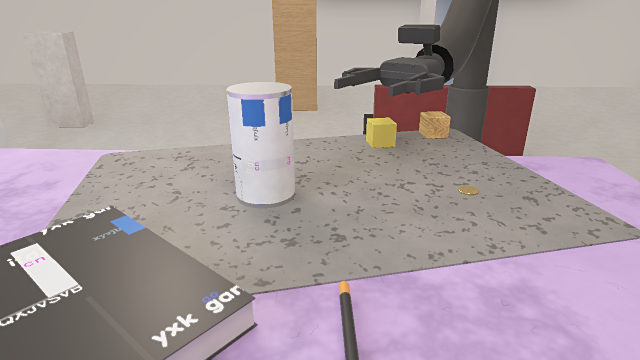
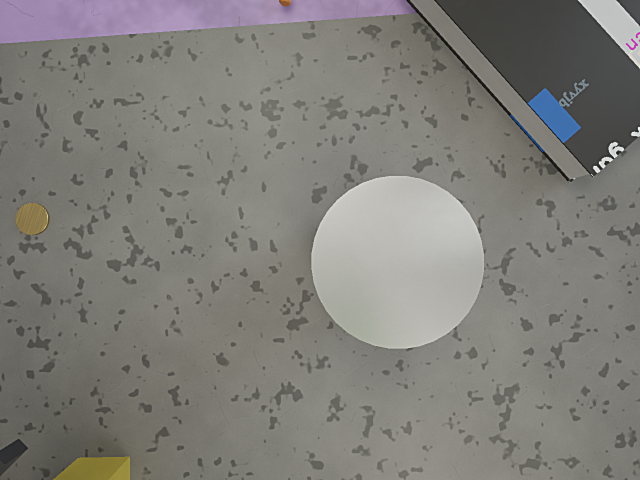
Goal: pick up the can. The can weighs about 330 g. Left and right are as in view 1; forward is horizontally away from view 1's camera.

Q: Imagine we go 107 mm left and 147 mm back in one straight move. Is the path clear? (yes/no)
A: no
